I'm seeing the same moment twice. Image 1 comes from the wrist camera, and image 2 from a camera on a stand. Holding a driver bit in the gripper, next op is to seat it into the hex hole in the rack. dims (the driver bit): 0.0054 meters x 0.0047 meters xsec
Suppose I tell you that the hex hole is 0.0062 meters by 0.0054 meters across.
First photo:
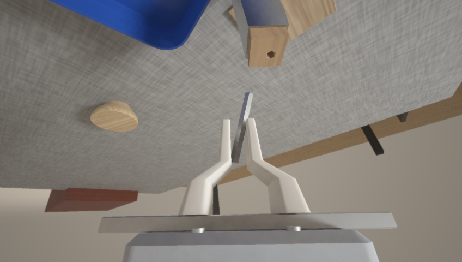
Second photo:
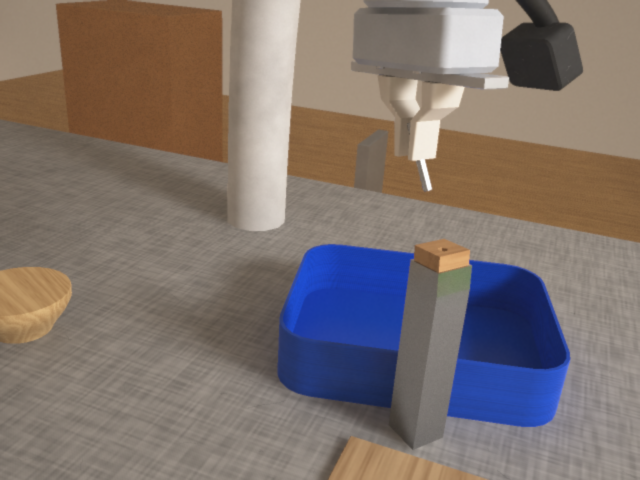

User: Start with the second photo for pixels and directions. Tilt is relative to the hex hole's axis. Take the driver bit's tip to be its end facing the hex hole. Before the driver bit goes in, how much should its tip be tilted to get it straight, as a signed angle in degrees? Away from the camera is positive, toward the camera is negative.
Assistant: +4°

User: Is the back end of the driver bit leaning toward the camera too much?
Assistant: No

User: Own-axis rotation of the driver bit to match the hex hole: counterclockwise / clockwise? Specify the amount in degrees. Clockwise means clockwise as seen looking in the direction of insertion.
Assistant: Hard to tell from this view: probably between 6° clockwise and 30° counterclockwise. A closer look or another angle would help.

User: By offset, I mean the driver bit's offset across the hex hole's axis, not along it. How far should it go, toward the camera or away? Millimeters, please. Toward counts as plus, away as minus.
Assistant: +12.5 mm

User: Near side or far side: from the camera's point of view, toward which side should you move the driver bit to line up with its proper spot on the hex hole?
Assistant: Near side
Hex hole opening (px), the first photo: [270, 55]
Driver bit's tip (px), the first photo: [249, 93]
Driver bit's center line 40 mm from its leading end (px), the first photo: [234, 159]
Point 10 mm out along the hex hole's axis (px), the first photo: [272, 65]
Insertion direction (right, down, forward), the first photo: [-0.02, -0.88, 0.47]
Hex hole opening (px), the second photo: [443, 249]
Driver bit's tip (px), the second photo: [427, 190]
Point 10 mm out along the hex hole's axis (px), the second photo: [444, 233]
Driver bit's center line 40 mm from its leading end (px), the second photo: [411, 125]
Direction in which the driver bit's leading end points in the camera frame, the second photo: [0.27, 0.94, 0.20]
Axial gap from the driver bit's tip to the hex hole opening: 32.3 mm
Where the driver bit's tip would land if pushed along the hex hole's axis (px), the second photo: [424, 241]
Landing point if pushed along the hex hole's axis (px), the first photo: [245, 56]
